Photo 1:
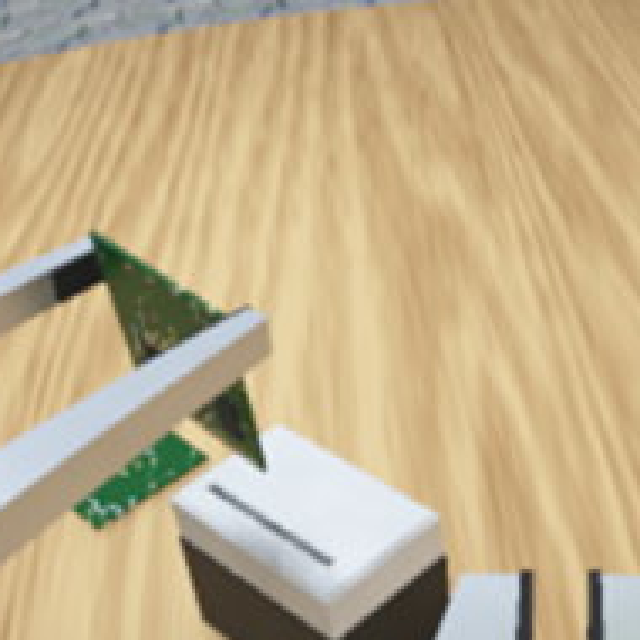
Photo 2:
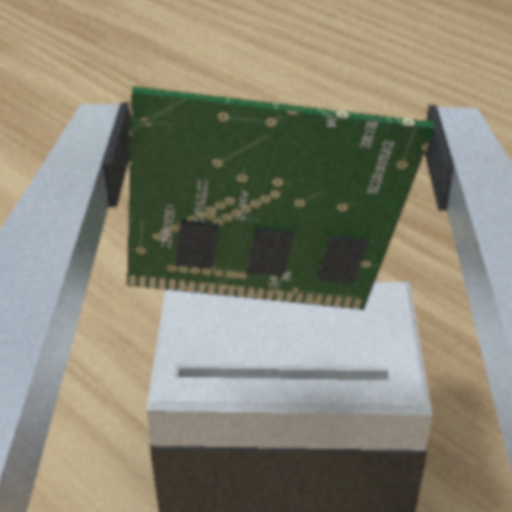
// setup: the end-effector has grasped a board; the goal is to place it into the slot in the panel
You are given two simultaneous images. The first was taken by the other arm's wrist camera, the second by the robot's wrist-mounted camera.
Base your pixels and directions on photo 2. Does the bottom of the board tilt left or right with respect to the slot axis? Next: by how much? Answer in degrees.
left, 8°
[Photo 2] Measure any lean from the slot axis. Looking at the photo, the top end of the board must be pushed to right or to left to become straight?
left
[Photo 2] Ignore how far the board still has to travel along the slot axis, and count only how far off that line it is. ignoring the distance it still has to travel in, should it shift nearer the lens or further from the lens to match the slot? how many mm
further from the lens, 8.3 mm
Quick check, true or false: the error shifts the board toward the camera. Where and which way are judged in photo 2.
True
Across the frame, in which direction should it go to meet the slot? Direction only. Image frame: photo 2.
right
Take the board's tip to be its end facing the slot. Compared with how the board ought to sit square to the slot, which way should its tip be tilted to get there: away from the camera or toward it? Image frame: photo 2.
Toward it
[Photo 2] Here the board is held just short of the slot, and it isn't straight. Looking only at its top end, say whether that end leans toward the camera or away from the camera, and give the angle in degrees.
Toward the camera, 9°
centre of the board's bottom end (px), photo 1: [201, 425]
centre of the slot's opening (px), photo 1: [267, 522]
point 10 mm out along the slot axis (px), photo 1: [261, 494]
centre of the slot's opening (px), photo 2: [283, 372]
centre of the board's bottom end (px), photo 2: [246, 295]
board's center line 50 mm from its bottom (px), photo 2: [282, 119]
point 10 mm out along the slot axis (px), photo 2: [284, 344]
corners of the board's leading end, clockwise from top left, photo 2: [129, 280], [361, 304], [361, 310], [128, 287]
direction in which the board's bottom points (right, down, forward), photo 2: [-0.13, 0.70, 0.71]
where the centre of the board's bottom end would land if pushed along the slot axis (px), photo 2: [248, 401]
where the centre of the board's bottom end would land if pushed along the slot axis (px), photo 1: [225, 526]
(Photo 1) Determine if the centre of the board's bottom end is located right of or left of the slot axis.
left
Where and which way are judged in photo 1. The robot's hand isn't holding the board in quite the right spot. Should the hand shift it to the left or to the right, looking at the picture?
It should shift it to the right.
